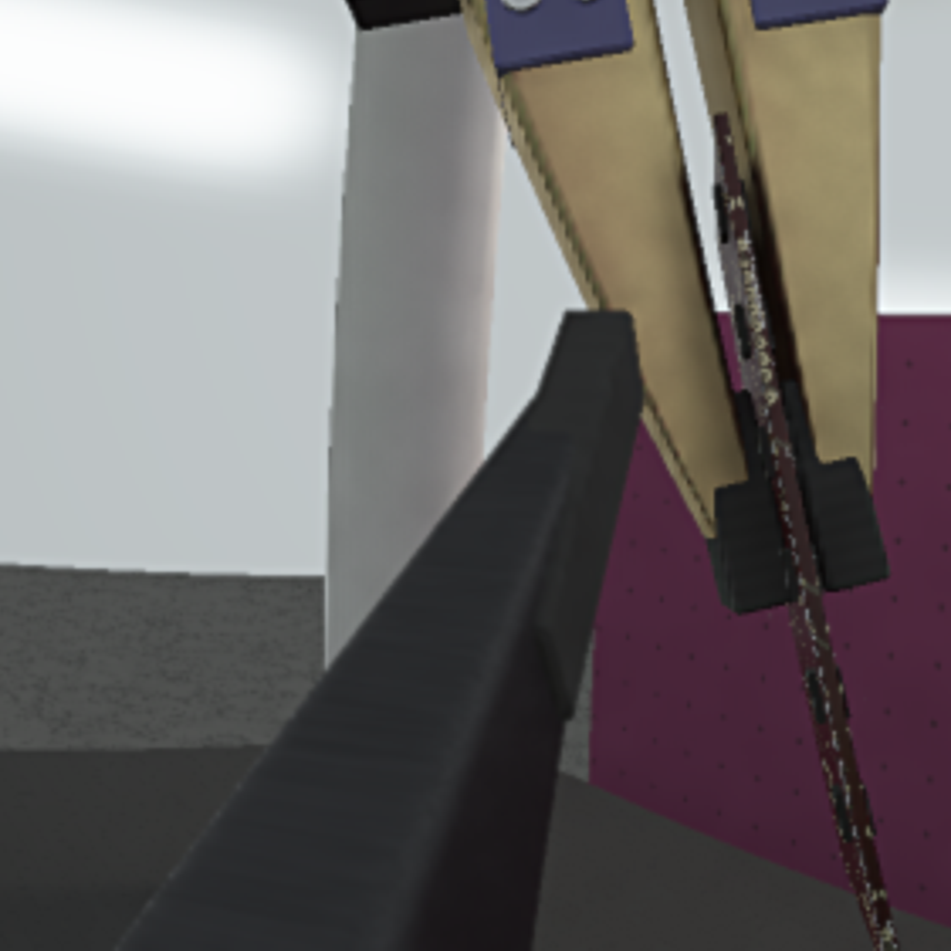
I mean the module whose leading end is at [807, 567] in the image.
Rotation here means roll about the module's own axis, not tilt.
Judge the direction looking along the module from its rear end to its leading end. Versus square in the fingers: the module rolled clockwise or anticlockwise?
Anticlockwise
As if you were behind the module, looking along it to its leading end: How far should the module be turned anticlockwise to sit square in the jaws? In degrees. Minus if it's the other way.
-2
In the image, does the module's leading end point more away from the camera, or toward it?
Toward
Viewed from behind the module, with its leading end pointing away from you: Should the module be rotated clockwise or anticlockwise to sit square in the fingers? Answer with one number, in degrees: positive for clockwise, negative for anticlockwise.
2
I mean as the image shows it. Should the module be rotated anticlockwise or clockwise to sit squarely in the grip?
Anticlockwise
